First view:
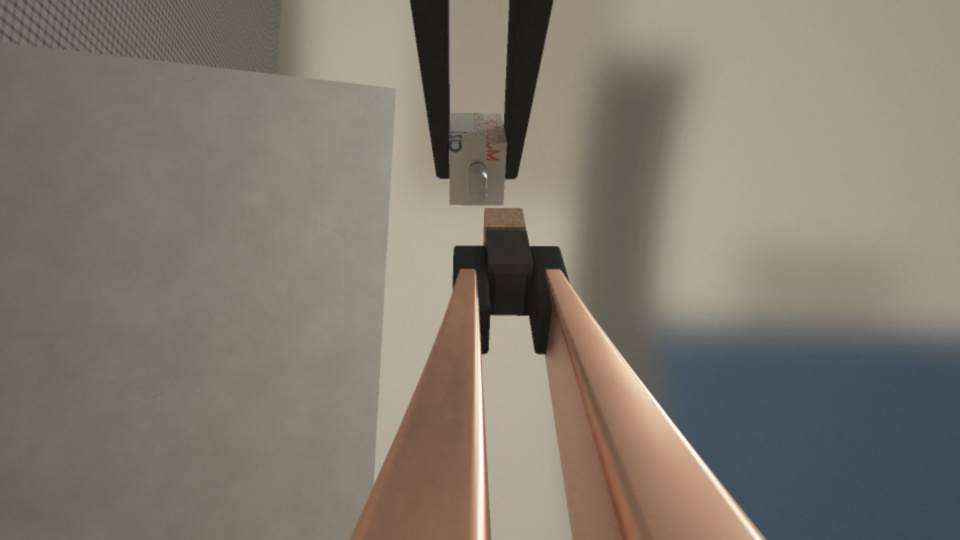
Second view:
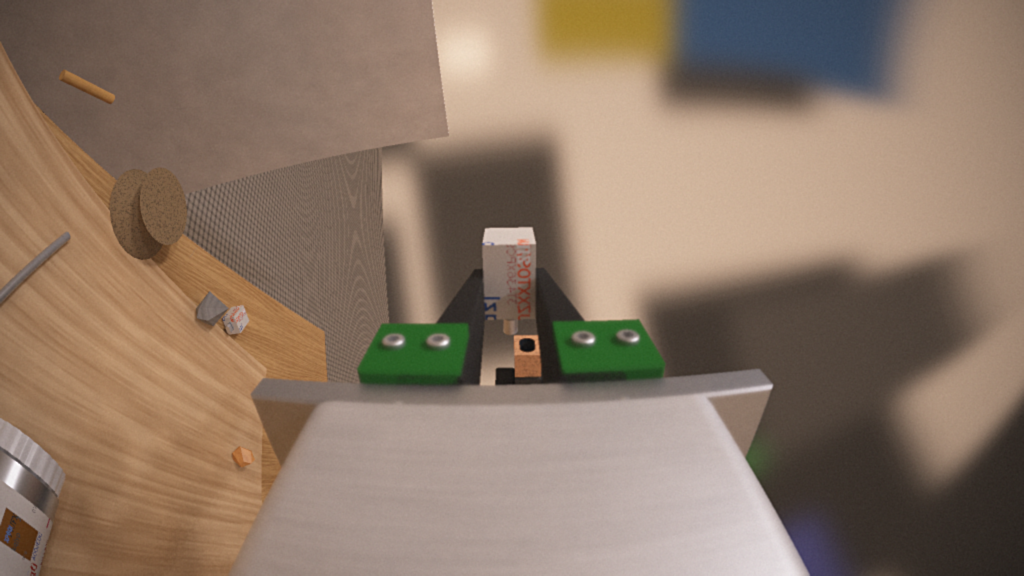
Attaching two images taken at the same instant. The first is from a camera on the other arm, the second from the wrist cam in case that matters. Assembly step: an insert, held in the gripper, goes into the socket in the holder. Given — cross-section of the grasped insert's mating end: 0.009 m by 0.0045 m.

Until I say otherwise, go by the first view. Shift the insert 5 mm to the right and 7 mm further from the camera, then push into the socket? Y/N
Yes. It's already straight, so go ahead.
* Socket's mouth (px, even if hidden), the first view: (501, 232)
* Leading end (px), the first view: (478, 188)
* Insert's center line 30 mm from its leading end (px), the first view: (475, 144)
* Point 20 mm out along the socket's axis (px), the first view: (497, 195)
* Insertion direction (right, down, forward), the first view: [0.03, 0.57, -0.82]
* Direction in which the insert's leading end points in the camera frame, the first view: [0.03, 0.57, -0.82]
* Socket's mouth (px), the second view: (527, 344)
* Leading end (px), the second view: (510, 328)
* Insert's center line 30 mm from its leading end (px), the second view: (509, 240)
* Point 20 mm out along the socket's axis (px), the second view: (527, 293)
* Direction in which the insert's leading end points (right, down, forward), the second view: [0.01, 0.92, 0.38]
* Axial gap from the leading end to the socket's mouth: 10 mm
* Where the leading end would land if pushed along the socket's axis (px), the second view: (511, 355)
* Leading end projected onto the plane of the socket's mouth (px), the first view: (479, 207)
